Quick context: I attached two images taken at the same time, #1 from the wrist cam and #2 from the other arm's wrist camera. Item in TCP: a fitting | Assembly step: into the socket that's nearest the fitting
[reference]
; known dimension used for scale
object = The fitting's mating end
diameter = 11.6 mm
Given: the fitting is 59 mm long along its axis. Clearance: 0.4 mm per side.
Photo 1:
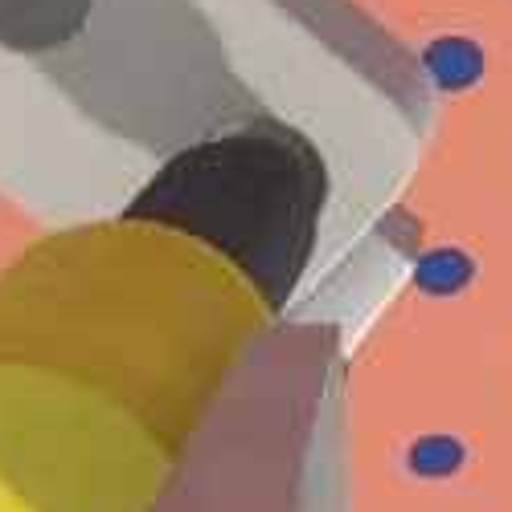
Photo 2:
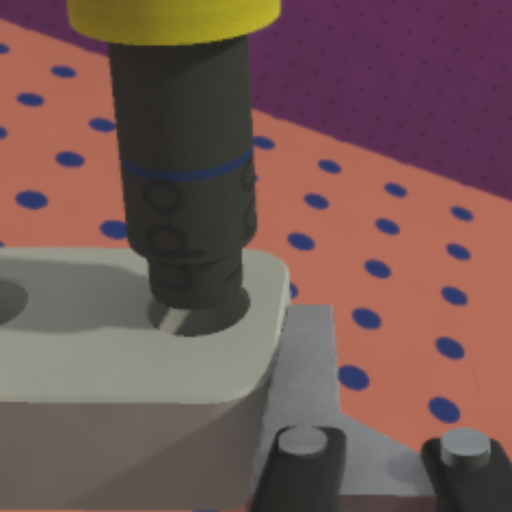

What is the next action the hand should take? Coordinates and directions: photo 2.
It's lined up and straight, so push it straight in.
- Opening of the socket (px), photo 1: (260,180)
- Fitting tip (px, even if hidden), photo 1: (252,192)
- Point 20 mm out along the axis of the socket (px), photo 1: (200,264)
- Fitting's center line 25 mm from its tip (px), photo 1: (172,304)
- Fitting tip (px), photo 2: (197,284)
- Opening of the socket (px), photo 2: (198,305)
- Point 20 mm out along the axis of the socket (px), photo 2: (188,163)
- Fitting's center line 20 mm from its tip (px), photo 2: (186,140)
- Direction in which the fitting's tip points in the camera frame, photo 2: [-0.01, 0.93, 0.37]
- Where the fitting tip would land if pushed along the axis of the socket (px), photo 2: (198,305)
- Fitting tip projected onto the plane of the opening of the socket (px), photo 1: (260,180)
